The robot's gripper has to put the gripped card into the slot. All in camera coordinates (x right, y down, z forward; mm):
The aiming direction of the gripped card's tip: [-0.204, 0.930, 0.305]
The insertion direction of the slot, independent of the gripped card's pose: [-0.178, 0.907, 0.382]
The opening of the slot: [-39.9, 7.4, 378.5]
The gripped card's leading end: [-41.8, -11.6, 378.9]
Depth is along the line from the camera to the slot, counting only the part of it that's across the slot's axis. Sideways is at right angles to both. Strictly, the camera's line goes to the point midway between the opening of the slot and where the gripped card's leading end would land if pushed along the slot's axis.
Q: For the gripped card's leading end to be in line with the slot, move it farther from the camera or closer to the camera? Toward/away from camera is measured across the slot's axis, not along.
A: closer
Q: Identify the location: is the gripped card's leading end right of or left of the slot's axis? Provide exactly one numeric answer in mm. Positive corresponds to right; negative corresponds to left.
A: -5
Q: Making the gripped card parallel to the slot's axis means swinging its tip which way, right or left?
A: right
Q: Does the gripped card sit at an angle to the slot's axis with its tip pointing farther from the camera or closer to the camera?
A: closer
